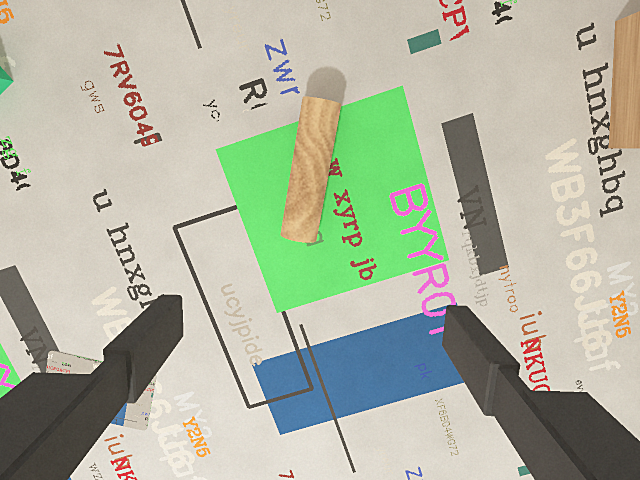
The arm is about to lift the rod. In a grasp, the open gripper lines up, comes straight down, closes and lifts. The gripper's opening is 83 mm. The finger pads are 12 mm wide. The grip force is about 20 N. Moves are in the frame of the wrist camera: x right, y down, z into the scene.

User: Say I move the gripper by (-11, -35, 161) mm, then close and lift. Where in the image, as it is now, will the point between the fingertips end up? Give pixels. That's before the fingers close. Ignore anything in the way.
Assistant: (301, 227)

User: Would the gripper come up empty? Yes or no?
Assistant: No

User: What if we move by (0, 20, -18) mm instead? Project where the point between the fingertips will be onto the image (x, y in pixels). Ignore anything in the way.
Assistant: (312, 406)

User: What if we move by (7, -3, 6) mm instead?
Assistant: (336, 307)
